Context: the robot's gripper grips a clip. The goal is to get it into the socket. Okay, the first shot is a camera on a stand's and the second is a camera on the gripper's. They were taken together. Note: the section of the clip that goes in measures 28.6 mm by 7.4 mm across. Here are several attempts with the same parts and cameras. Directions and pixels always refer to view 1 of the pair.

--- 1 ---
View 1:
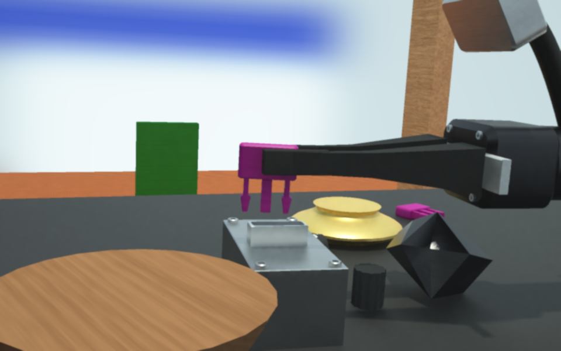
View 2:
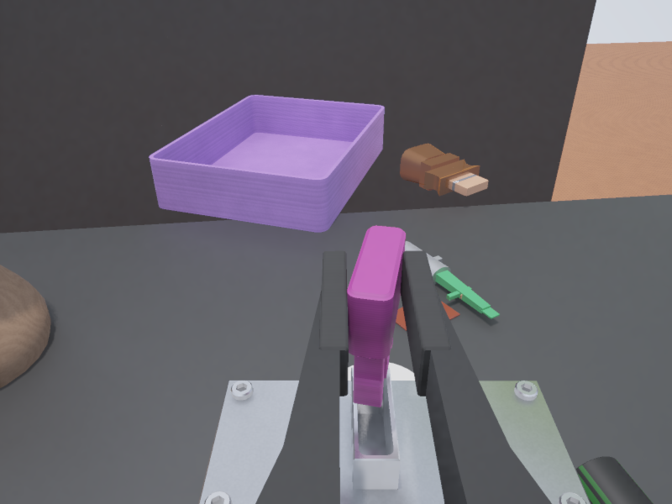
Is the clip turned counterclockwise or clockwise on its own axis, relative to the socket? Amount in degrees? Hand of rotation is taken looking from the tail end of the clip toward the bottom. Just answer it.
clockwise, 12 degrees
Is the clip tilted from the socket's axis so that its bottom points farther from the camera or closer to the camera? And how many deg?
0 degrees
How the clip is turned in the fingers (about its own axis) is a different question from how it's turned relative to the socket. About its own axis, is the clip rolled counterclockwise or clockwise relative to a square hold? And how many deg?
clockwise, 12 degrees
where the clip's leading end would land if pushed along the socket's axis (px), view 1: x=264, y=223

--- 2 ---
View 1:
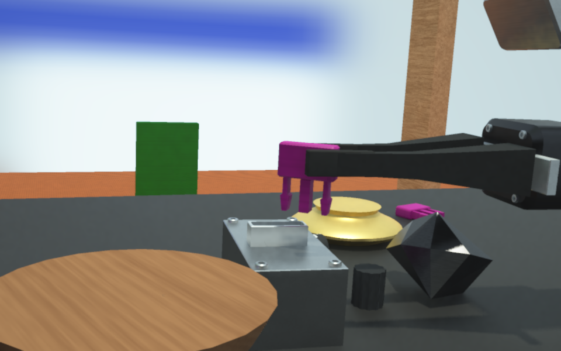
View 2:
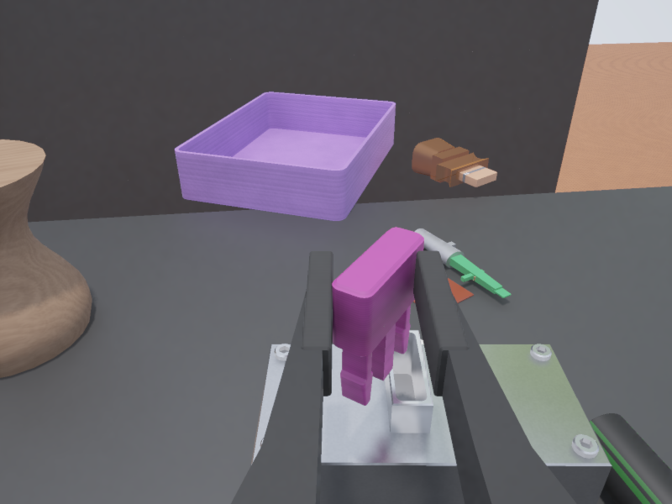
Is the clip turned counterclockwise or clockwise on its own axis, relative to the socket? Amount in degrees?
clockwise, 31 degrees
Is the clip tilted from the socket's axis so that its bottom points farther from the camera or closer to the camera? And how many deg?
0 degrees
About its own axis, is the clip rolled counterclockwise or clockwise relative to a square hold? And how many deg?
clockwise, 31 degrees
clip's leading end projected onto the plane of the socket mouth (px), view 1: x=304, y=227
